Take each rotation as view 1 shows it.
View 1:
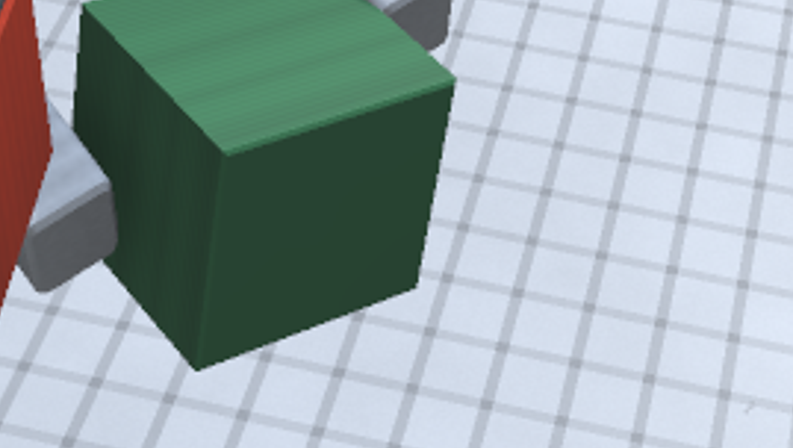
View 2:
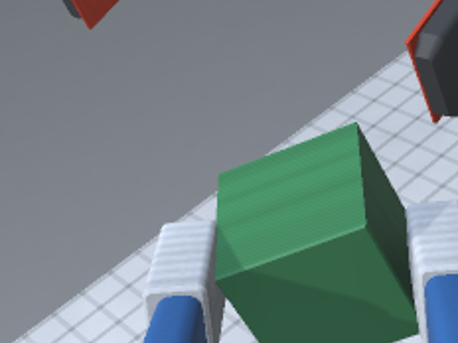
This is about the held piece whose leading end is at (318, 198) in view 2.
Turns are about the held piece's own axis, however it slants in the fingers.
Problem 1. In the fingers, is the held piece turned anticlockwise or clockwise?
Clockwise
